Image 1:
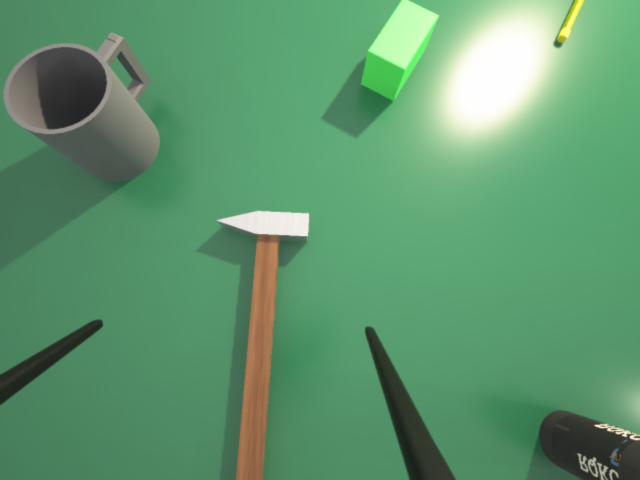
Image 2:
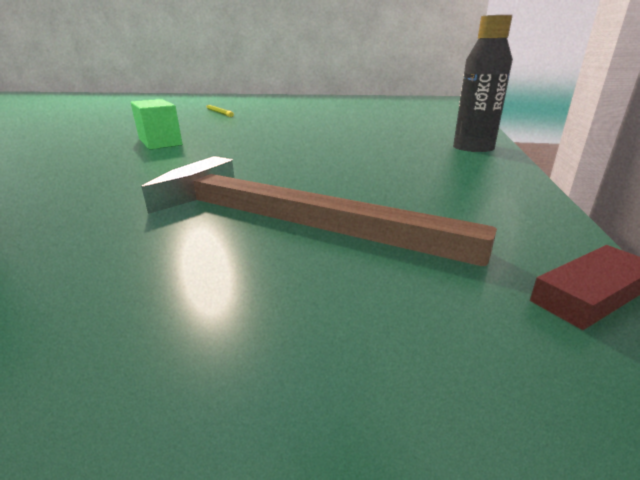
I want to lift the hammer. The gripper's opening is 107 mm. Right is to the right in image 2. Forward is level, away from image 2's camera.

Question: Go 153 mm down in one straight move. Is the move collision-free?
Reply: Yes.
